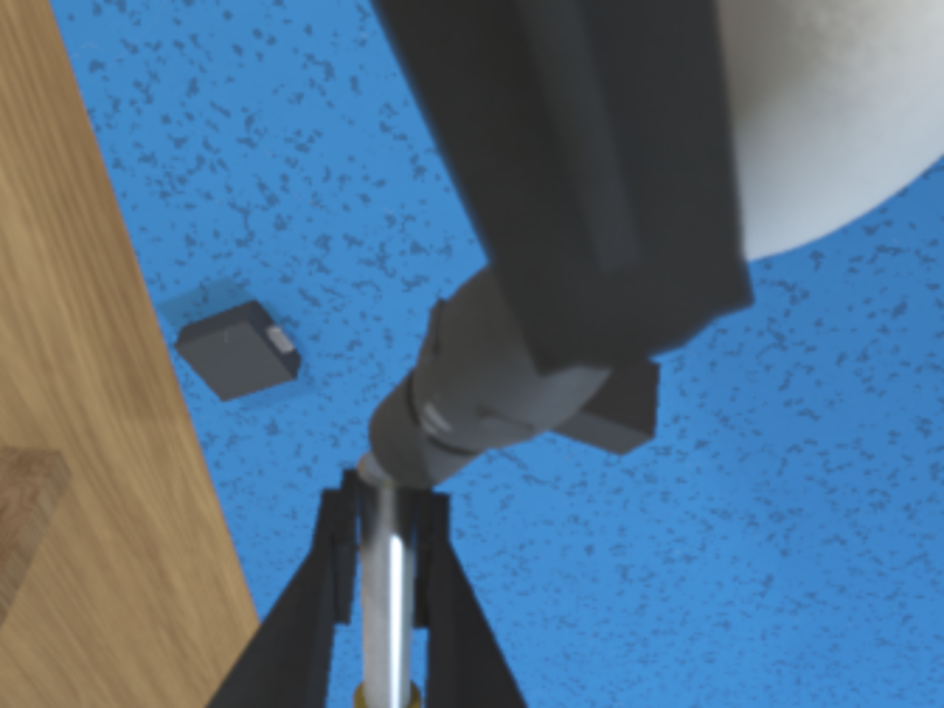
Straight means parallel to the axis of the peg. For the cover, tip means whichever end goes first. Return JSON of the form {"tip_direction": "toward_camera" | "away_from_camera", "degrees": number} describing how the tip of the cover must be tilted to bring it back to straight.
{"tip_direction": "toward_camera", "degrees": 25}
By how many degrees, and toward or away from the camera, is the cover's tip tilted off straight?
25 degrees, away from the camera.
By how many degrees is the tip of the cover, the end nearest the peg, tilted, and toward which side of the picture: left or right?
22° to the left
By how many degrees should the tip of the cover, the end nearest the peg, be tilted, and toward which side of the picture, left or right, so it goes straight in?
22° to the right
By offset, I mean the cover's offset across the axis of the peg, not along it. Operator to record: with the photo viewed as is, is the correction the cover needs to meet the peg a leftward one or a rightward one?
Leftward
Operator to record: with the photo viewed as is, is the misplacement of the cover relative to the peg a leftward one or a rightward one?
Rightward
